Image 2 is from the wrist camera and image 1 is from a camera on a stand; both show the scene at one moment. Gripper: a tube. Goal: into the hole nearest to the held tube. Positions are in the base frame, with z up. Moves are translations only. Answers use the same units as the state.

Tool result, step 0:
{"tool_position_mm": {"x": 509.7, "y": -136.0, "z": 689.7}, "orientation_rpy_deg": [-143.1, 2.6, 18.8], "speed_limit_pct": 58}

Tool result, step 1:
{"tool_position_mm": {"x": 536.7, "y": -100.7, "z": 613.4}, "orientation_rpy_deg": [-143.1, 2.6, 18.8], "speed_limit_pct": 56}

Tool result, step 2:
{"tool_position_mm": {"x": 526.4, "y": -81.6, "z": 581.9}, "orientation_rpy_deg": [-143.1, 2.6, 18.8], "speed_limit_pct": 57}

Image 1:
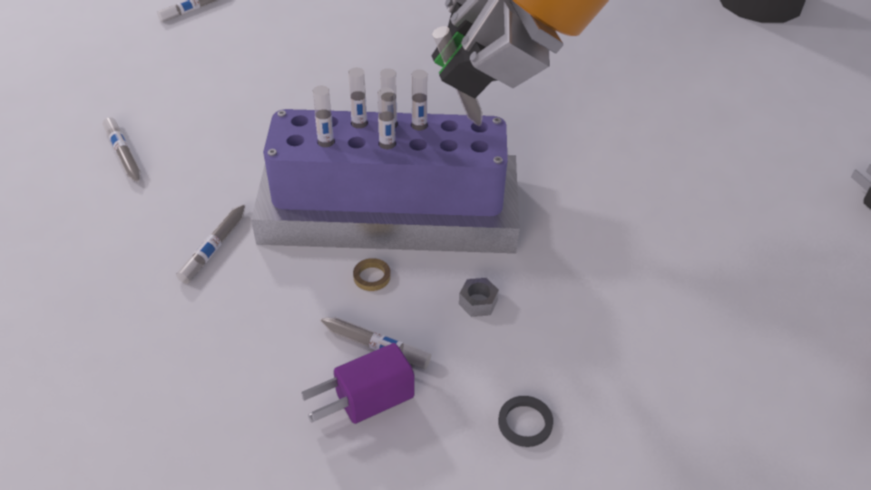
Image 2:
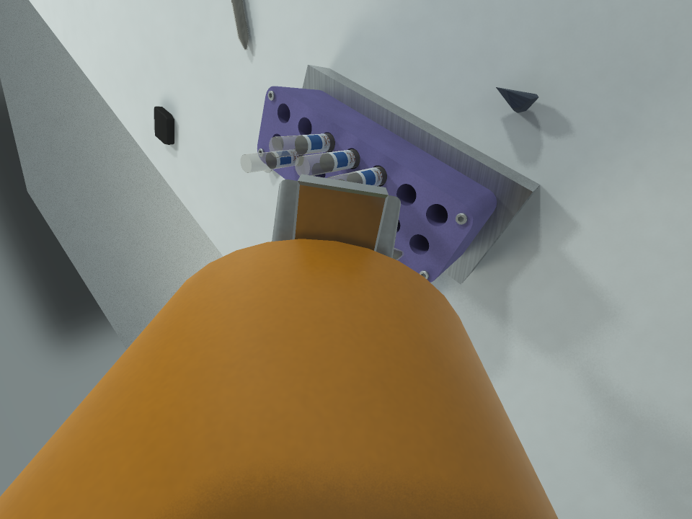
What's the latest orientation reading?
[-143.1, 2.6, 18.8]
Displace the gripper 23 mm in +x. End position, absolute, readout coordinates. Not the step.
{"x": 549.4, "y": -81.6, "z": 581.9}
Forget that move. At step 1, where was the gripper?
{"x": 536.7, "y": -100.7, "z": 613.4}
